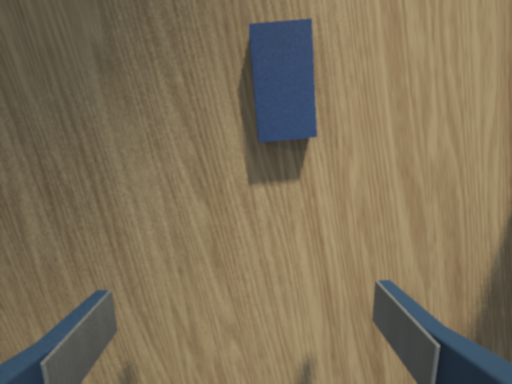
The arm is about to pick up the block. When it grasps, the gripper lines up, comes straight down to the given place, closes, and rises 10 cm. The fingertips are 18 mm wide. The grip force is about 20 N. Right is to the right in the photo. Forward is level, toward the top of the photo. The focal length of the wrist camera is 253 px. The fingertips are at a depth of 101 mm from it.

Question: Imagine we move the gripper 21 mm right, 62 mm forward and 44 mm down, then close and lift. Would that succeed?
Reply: Yes
